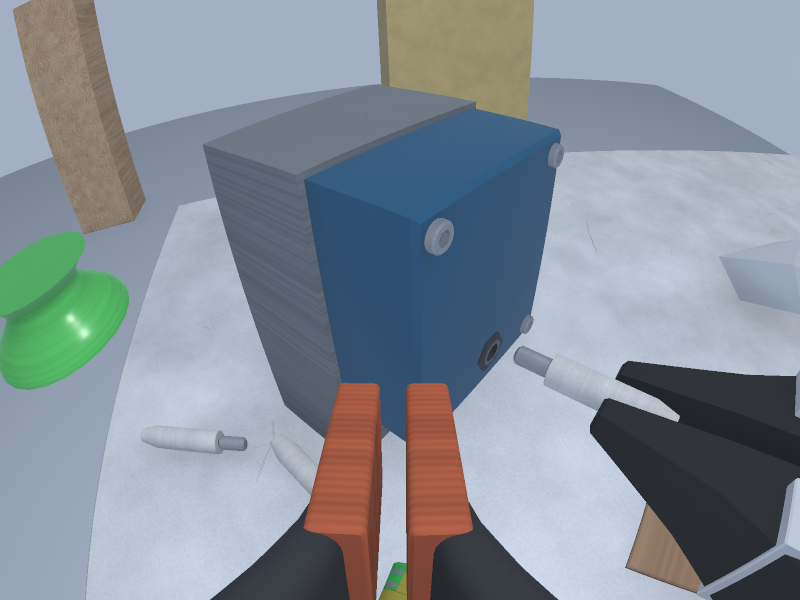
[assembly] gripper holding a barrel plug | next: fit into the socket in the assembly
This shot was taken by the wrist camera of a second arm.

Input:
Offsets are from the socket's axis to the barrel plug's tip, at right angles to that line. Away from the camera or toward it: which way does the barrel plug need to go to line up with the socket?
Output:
away
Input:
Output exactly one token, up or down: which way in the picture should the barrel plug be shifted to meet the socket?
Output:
down
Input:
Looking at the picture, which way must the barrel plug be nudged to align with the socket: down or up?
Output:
Down
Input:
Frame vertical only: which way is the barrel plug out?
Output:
Toward the top
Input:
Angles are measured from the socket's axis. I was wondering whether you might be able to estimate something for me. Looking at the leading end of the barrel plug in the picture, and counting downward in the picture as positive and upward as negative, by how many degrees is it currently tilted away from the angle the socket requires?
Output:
+2°
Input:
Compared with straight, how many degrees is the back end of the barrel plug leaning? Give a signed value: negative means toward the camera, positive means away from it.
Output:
-3°
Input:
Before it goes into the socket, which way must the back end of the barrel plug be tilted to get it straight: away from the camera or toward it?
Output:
The back end must be tilted 3° away from the camera.
